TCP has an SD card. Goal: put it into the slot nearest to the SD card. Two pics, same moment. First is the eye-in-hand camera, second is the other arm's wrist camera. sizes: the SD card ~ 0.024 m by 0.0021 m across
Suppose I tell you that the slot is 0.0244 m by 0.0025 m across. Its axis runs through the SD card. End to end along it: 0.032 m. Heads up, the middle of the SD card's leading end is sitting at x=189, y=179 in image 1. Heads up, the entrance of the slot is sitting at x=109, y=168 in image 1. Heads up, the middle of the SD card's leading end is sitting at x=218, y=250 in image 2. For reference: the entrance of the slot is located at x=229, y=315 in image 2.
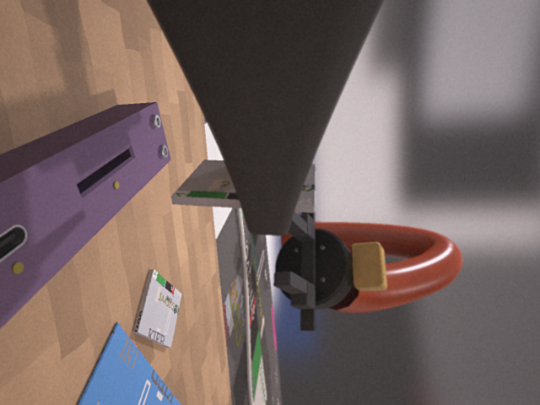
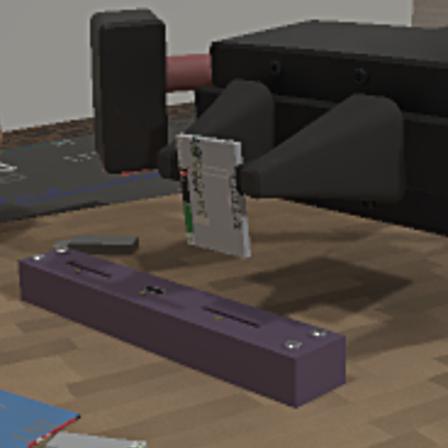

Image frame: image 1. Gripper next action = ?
Swing the SD card's rear end 4.8° toward the top of the picture, pivoting on its leading end. Move the SD card 3.6 mm toward the top of the picture and 1.8 mm toward the viewer. Then slide it straight in.
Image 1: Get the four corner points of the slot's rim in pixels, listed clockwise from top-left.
x=78, y=184, x=131, y=148, x=133, y=156, x=82, y=194
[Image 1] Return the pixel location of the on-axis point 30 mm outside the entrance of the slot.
x=223, y=163
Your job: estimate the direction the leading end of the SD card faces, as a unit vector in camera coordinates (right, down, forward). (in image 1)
[-0.99, -0.06, 0.12]
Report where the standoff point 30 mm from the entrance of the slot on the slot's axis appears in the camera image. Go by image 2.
x=226, y=214
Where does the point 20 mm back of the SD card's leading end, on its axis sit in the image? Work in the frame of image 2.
x=211, y=181
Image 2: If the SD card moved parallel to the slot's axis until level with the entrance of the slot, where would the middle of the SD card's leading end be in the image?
x=220, y=319
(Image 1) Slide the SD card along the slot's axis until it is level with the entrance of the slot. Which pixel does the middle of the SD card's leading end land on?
x=115, y=182
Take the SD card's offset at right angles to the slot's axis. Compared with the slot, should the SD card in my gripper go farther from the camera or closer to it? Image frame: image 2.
It should go farther from the camera.
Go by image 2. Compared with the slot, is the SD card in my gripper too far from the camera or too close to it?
It's too close to the camera.
